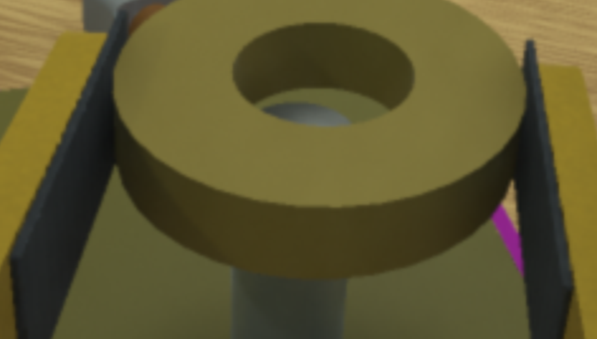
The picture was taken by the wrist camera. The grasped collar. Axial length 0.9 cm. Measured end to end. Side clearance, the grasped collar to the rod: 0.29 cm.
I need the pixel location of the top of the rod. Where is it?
(296, 138)
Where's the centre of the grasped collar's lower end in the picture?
(320, 139)
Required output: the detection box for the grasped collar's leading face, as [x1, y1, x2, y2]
[116, 33, 515, 280]
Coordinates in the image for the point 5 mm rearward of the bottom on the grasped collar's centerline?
(322, 101)
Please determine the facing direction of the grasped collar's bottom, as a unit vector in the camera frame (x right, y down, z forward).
[-0.10, 0.89, 0.45]
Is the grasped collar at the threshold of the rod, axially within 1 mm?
yes
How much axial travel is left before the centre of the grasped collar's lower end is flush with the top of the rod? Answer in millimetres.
0.2 mm
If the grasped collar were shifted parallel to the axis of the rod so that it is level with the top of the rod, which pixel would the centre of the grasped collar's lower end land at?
(320, 140)
